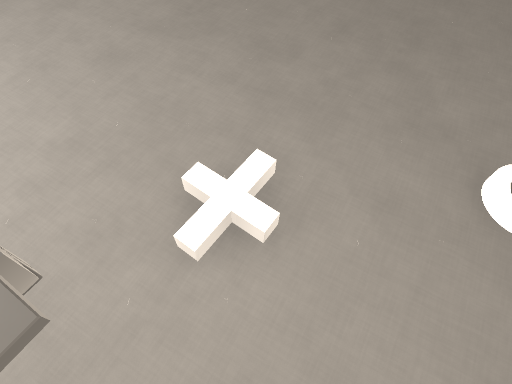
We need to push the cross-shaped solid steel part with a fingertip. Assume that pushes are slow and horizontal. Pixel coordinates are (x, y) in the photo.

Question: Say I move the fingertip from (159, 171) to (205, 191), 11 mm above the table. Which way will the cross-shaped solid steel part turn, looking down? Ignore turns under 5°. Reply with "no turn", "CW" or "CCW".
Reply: no turn
